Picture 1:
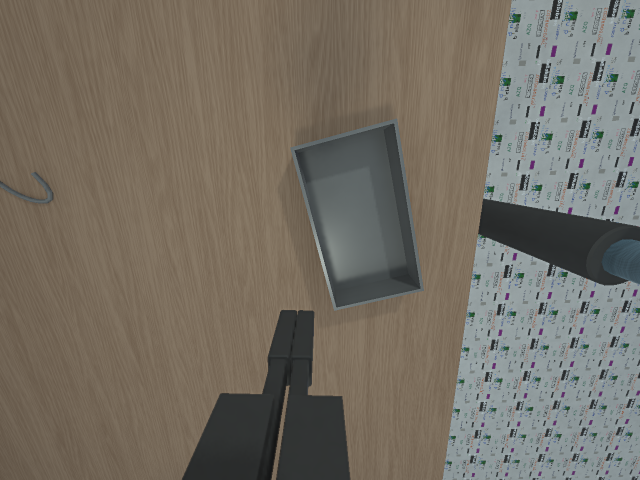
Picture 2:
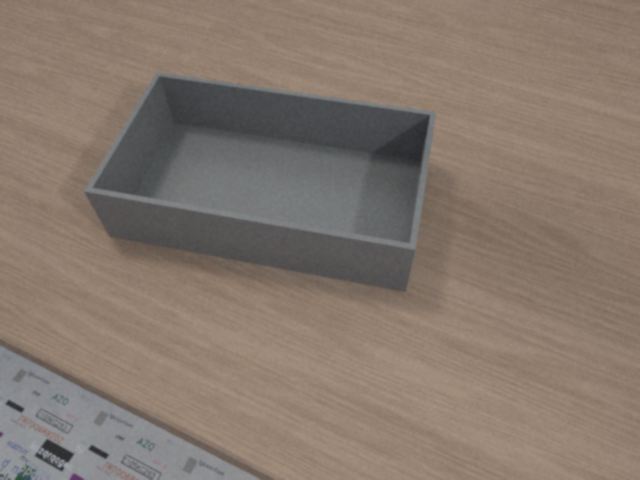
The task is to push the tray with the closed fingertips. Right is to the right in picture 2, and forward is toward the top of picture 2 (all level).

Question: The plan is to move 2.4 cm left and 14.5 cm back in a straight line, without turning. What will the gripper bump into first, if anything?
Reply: Nothing
